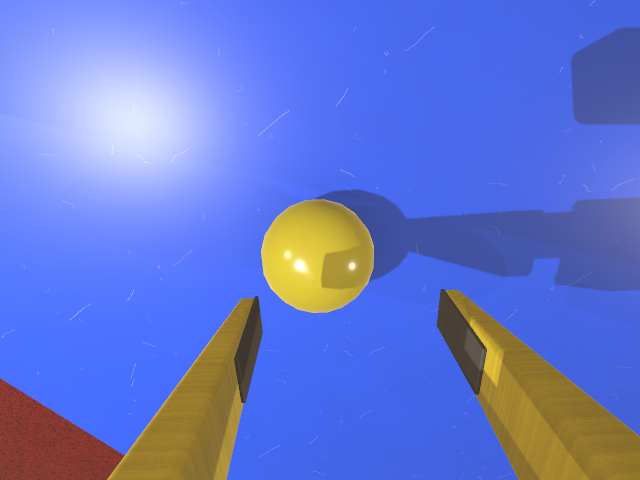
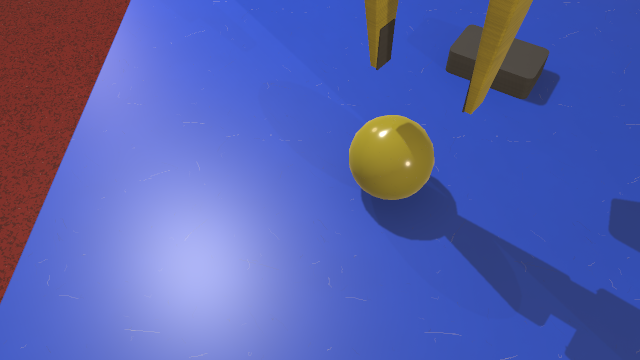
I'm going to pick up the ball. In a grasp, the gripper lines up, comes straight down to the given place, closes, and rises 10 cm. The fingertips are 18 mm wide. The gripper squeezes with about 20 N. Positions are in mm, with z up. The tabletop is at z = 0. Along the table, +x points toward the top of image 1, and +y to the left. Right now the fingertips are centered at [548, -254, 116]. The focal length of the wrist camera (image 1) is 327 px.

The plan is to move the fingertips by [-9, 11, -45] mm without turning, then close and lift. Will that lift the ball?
No.

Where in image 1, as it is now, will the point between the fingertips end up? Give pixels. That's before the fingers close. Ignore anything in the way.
[322, 278]
